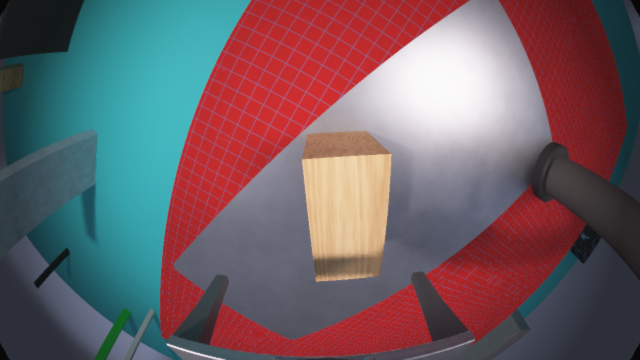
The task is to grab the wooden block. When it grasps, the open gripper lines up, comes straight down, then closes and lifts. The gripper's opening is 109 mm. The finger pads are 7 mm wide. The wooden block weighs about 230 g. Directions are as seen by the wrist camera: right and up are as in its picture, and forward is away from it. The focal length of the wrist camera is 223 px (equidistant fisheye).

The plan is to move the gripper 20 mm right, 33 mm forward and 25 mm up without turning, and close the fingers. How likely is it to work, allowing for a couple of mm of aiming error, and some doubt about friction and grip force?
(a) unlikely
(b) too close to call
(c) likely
b

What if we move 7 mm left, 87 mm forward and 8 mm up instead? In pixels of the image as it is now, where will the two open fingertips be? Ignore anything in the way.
(255, 232) and (369, 231)

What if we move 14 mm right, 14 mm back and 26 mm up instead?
(237, 245) and (449, 238)

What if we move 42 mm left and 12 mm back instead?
(161, 275) and (343, 291)

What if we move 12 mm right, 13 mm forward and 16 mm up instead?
(251, 248) and (423, 242)
